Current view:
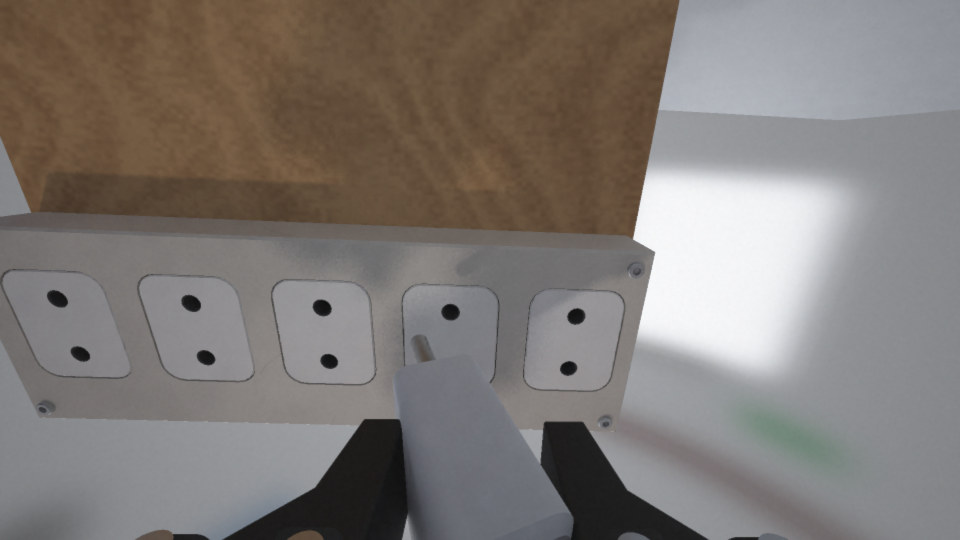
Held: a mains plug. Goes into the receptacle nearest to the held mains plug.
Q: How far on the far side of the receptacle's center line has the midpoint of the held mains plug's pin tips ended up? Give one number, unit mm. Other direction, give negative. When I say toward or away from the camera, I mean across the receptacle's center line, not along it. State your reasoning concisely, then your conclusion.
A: Leading end at (419, 372), receptacle at (450, 339)
Gap along the axis ≈ 19.8 mm
Pushed straight in, it lands at (430, 334)
Its miss has a component of 0.5 px closer to the camera
Scale that way ≈ 2.78 px/mm
Offset = 0.5 / 2.78 = 0.2 mm
=> -0.2

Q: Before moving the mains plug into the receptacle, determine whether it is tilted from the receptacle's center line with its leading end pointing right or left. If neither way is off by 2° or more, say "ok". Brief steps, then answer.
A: Leading end at (419, 372)
30 mm back along its center line: (452, 467)
If it were straight, that would be at (391, 474)
The difference has a component of 59.3 px right
At about 5.54 px/mm, that's 59.3 / 5.54 = 10.7 mm
Its tail end leans asin(10.7 / 30) = 21° that way, so its leading end points left
=> Left

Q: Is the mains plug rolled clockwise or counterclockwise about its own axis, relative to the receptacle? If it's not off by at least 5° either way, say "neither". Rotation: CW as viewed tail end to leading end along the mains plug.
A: neither

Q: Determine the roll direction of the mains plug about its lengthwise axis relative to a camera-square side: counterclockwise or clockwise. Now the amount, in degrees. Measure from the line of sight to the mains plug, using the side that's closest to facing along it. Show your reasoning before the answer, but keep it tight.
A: Across its leading end, its midline runs from (411, 374) to (427, 371)
Square to the camera, that would run from (411, 375) to (427, 369)
So it's rolled about 13° clockwise
=> Clockwise, 13°
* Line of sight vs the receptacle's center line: 30°
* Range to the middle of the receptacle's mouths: 11.0 cm
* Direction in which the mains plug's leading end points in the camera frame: [-0.37, -0.35, 0.86]
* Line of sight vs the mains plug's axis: 38°
